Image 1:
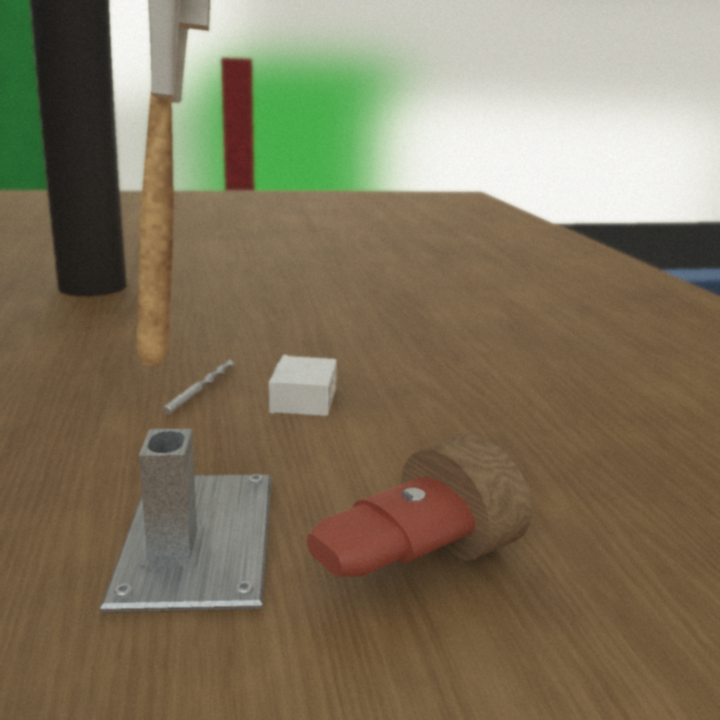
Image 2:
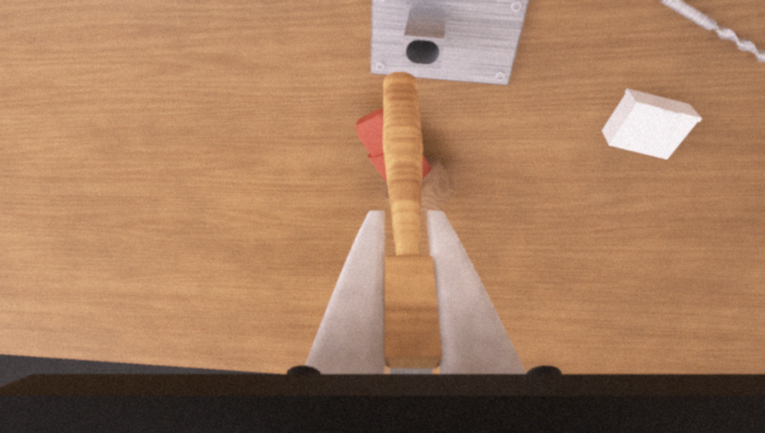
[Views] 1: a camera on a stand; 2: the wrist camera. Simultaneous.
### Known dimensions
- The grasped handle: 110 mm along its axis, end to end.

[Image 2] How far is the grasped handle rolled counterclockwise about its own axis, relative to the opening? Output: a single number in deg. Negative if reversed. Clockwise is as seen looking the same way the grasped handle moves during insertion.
2
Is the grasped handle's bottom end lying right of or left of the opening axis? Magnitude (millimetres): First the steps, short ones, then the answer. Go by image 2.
Leading end at (399, 77), opening at (422, 52)
Gap along the axis ≈ 28.2 mm
Pushed straight in, it lands at (405, 48)
Its miss has a component of 17.1 px left
Scale that way ≈ 2.36 px/mm
Offset = 17.1 / 2.36 = 7.2 mm
Answer: left, 7.2 mm
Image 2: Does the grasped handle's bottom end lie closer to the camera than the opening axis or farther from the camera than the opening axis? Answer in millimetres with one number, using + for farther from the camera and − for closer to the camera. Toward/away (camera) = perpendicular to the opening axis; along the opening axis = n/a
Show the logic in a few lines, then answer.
Image 2: leading end at (399, 77), opening at (422, 52)
Image 1: leading end at (152, 362), opening at (166, 441)
Let g be the gap along the axis, d the offset away from image 2's camera, and s the offset to the right in image 2
s ≈ -7.2 mm
In image 2 it looks 9.7 mm out along the axis: 0.37 g + 0.93 d + 0.05 s = 9.7
In image 1 it looks 22.1 mm out along the axis: 0.89 g - 0.12 d + 0.43 s = 22.1
Solving: g = 28.3 mm, d = -0.4 mm
Answer: -0.4
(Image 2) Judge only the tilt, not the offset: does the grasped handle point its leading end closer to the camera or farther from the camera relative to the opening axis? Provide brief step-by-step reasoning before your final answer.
Leading end at (399, 77)
50 mm back along its center line: (403, 164)
If it were straight, that would be at (383, 153)
The difference has a component of 8.7 px farther from the camera
At about 2.83 px/mm, that's 8.7 / 2.83 = 3.1 mm
Its rear end leans asin(3.1 / 50) = 4° that way, so its leading end points closer to the camera
Answer: closer
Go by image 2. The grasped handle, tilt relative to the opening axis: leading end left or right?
left
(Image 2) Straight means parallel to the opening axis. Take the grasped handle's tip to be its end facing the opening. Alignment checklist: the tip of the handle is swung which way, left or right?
left
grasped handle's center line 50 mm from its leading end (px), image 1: (158, 176)
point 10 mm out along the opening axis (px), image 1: (164, 411)
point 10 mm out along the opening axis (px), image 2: (421, 61)
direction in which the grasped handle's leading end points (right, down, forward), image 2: [0.00, -0.72, 0.69]
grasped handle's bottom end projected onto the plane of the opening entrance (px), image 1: (158, 453)
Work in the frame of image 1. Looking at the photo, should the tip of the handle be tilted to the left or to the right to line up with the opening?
To the right.
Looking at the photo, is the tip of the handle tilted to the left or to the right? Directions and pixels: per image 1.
To the left.
